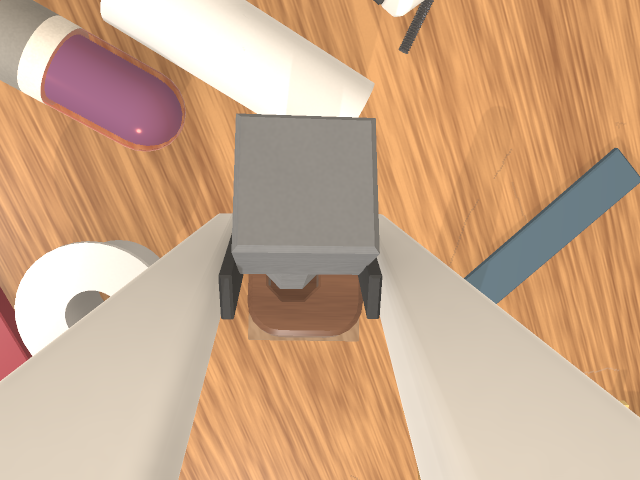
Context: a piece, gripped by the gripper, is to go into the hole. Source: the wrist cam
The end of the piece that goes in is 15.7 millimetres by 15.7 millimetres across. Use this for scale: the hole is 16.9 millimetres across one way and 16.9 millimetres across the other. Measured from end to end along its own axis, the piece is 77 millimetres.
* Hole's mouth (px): (293, 274)
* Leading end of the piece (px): (291, 263)
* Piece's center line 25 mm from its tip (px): (294, 246)
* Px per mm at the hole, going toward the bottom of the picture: 2.9
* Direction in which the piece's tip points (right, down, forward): [-0.08, 0.22, 0.97]
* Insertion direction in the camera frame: [-0.05, 0.21, 0.98]
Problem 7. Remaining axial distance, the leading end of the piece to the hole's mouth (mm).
Unclear when looking along the axis: roughly 3 to 22 mm. A side view would settle it.
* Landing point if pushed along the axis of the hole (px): (291, 272)
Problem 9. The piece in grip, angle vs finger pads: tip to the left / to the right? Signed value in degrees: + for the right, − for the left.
-3
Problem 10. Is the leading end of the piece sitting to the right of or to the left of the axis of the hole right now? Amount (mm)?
Left, 0.7 mm
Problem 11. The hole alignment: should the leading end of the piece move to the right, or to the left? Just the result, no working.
Right
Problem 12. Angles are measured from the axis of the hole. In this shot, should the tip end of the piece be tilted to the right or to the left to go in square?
It should be tilted to the right.
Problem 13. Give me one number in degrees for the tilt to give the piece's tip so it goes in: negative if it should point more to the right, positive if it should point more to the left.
-2°
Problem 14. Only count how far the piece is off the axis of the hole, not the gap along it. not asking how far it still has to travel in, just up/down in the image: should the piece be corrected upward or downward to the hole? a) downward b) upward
a
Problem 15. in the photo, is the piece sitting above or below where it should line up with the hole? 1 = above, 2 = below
1
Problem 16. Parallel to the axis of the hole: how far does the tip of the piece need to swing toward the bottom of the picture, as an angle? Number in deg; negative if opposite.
-1
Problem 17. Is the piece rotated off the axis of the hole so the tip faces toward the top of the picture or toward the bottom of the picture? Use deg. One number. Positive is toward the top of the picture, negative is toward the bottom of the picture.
-1
